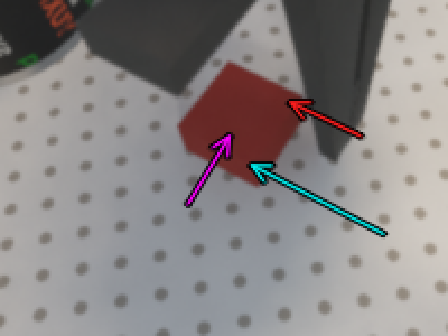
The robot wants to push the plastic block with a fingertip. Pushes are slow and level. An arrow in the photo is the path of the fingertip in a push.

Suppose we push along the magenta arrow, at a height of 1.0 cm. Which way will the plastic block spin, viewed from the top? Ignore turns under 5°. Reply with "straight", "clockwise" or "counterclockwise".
straight

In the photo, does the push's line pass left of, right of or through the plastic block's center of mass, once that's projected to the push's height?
Through it

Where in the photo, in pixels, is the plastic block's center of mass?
(242, 123)

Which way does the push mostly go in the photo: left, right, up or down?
up

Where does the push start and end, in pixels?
From (188, 204) to (229, 136)
